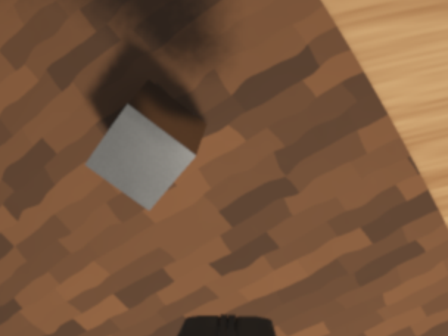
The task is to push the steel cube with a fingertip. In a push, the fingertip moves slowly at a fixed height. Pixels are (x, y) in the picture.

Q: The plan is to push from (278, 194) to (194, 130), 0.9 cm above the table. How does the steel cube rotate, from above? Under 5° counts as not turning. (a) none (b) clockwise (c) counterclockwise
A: c
